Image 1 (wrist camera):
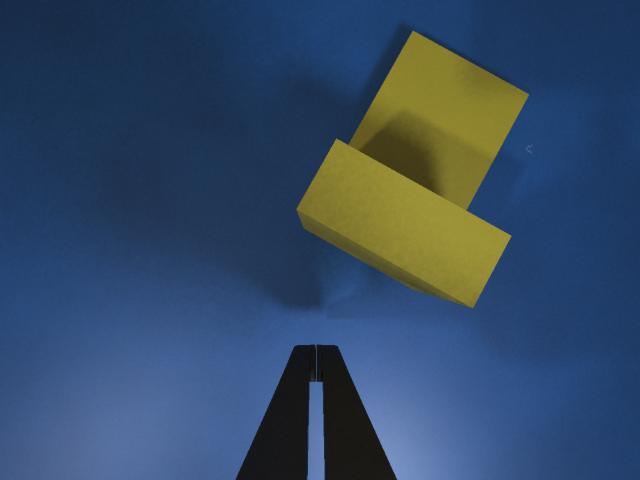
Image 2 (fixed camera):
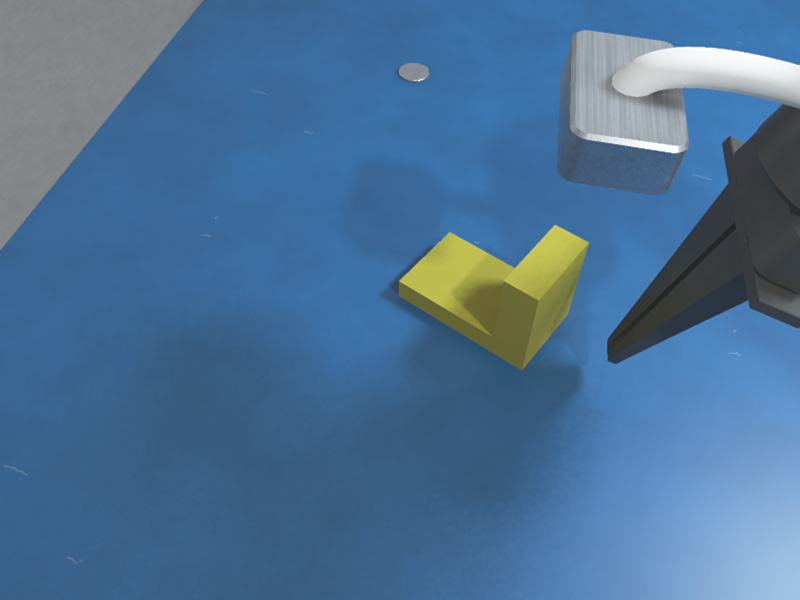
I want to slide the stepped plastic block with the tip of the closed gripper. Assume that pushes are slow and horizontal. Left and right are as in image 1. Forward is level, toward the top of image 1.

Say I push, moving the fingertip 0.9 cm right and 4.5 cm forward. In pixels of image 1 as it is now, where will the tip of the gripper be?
(341, 217)

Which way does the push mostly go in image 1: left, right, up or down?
up

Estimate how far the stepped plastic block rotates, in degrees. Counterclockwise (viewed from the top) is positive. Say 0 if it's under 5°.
-10
